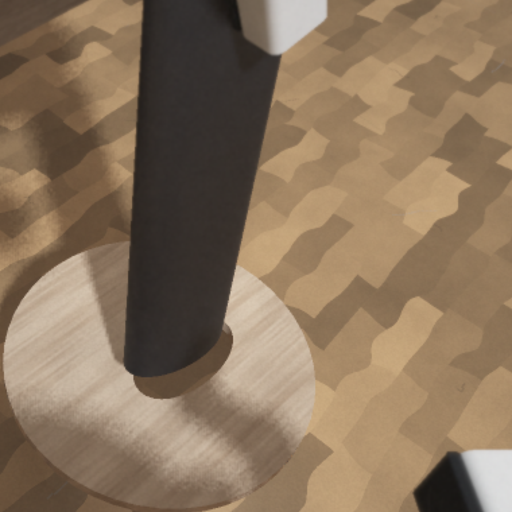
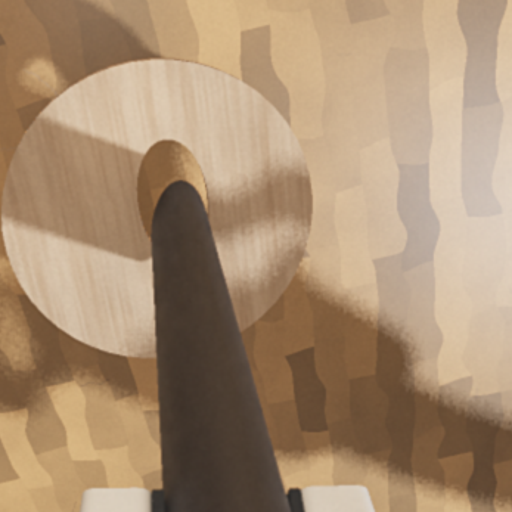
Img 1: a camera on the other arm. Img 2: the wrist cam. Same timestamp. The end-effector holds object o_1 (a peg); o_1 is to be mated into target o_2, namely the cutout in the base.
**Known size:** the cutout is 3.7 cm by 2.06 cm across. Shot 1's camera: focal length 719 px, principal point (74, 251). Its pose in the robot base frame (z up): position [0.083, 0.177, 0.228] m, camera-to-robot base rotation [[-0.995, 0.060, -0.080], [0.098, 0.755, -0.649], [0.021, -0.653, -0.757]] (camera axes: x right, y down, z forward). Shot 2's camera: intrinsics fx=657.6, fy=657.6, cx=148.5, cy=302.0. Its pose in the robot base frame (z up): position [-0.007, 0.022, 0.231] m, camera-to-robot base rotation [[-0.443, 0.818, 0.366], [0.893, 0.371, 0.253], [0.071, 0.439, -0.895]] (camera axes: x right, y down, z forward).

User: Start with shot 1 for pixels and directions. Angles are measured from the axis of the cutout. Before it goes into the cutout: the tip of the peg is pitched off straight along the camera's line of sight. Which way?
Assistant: Toward the lens
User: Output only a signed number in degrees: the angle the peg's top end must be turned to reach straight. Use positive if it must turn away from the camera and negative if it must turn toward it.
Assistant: -2
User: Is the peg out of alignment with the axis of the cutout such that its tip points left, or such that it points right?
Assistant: right
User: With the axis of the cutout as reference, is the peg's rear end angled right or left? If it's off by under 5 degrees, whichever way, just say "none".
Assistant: none
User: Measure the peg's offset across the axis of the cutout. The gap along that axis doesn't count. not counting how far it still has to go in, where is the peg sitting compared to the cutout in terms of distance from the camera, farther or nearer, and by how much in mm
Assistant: nearer, 5 mm
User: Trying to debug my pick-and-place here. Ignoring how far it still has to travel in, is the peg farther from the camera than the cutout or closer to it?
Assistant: Closer
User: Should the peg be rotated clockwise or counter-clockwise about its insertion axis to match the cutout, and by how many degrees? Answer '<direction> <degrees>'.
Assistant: counter-clockwise 9
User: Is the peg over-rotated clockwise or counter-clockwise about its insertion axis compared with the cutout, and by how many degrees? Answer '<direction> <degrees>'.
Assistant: clockwise 9
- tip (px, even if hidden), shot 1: (173, 346)
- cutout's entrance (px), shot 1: (184, 355)
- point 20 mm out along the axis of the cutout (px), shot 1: (194, 316)
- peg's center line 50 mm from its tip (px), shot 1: (191, 218)
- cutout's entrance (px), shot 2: (173, 202)
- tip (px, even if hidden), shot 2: (179, 235)
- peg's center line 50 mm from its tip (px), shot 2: (192, 320)
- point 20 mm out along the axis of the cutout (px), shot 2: (181, 225)
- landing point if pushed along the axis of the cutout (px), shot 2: (175, 222)
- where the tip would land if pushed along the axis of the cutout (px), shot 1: (168, 366)
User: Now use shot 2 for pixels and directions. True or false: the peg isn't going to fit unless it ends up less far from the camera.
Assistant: True
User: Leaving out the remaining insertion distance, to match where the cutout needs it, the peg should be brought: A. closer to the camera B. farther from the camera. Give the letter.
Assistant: A
